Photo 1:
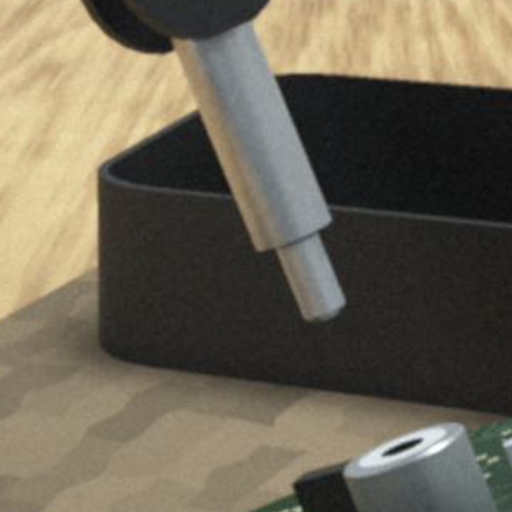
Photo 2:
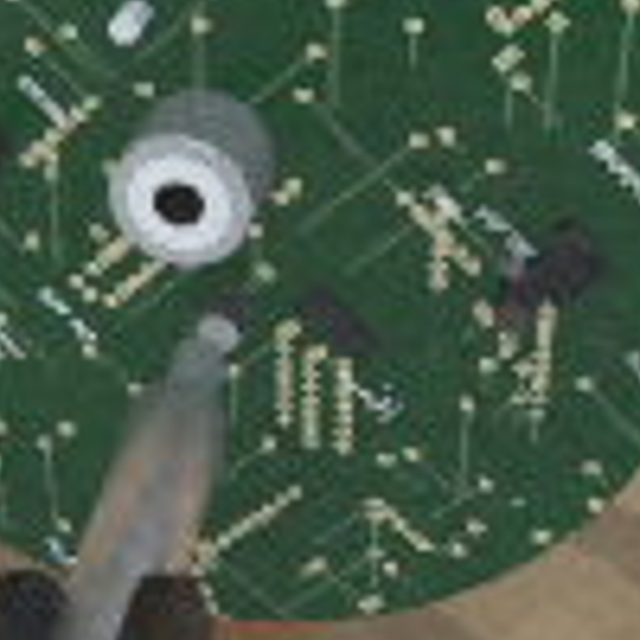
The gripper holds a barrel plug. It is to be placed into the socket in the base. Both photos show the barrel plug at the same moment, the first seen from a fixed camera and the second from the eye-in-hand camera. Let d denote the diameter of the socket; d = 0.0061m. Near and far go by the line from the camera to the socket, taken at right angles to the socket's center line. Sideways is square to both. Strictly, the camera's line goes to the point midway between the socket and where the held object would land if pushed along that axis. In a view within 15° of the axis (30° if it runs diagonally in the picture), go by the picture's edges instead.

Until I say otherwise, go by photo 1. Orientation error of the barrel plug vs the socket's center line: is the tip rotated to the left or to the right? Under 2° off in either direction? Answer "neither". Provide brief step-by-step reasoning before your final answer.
Tip at [327, 316]
30 mm back along its center line: [236, 92]
If it were straight, that would be at [237, 91]
The difference has a component of 1.1 px to the left
At about 8.14 px/mm, that's 1.1 / 8.14 = 0.1 mm
Its rear end leans asin(0.1 / 30) = 0° that way
Final answer: neither
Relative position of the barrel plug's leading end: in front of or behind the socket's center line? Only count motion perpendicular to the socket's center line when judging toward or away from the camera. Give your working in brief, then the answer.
Photo 1: tip at [327, 316], socket at [402, 447]
Photo 2: tip at [201, 353], socket at [178, 204]
Let g be the gap along the axis, d the offset away from photo 1's camera, and s the offset to the right in photo 1
s ≈ -2.6 mm
In photo 1 it looks 18.5 mm out along the axis: 0.98 g + 0.2 d = 18.5
In photo 2 it looks 9.1 mm across the axis (right is positive): -0.99 d - 0.15 s = 9.1
Solving: g = 20.7 mm, d = -8.8 mm
Final answer: in front
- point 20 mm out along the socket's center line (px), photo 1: [345, 305]
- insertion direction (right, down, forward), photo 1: [0.37, 0.92, 0.08]
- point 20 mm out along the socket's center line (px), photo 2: [129, 301]
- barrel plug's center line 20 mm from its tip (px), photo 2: [160, 478]
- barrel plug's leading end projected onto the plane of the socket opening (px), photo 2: [245, 248]
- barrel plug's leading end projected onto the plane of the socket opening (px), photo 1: [388, 468]
